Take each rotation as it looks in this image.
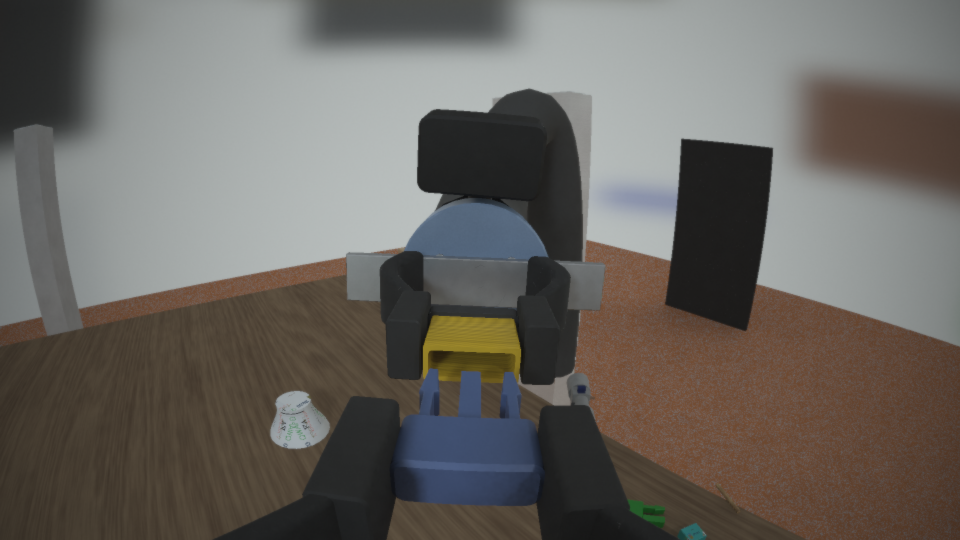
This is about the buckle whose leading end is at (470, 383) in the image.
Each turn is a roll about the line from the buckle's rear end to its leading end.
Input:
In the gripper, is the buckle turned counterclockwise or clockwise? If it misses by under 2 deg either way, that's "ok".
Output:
ok

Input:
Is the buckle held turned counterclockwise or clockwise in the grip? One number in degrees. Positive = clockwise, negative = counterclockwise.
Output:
0
